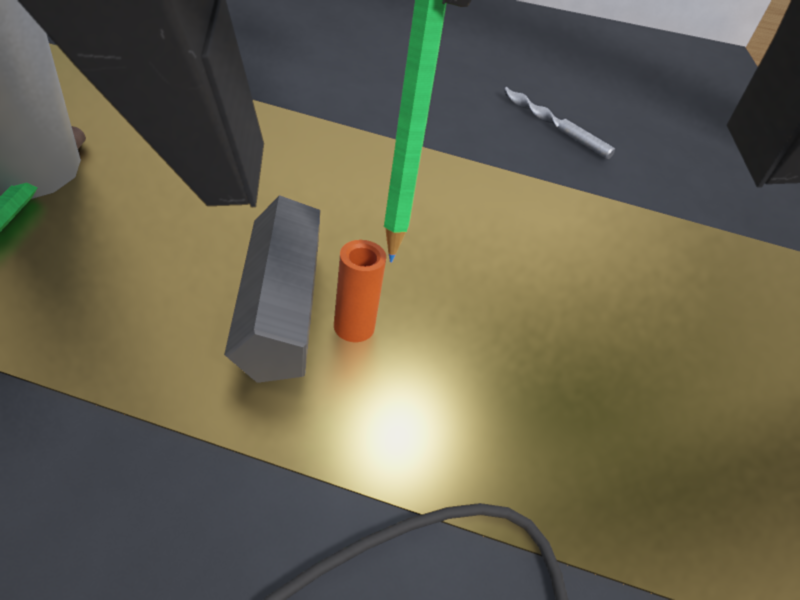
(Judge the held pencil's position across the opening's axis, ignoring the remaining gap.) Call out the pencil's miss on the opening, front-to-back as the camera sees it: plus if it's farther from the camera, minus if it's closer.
-3 mm

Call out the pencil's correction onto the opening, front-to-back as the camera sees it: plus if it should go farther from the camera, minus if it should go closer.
+3 mm

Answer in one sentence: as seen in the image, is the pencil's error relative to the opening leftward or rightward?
Its error is rightward.

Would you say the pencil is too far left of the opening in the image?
No

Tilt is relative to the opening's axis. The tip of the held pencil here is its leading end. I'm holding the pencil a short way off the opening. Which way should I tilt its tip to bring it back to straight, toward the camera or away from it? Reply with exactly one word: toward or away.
away
